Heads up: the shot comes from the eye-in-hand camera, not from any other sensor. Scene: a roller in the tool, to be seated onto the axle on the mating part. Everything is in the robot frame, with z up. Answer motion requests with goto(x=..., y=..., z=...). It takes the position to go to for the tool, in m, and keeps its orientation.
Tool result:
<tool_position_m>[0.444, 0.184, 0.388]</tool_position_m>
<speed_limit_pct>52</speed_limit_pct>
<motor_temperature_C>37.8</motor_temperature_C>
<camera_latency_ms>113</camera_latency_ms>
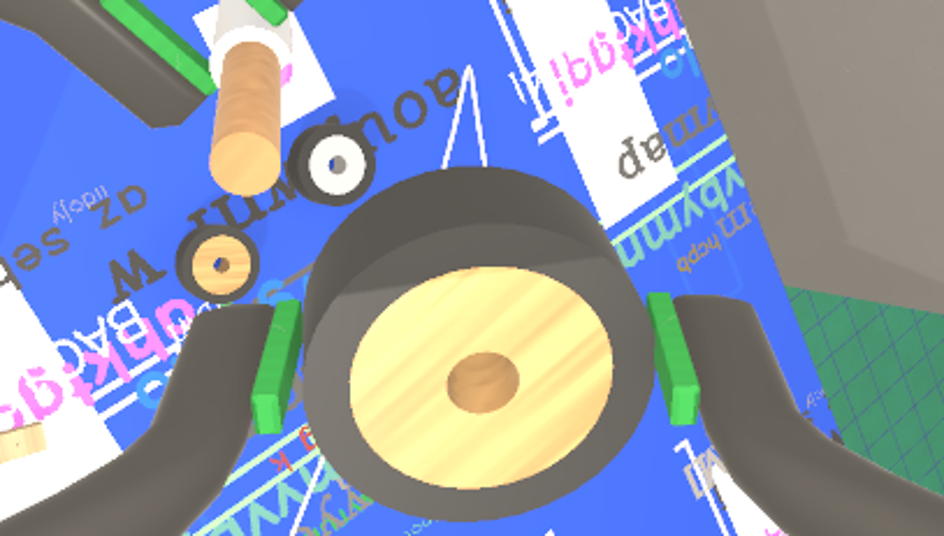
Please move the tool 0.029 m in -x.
goto(x=0.415, y=0.184, z=0.388)
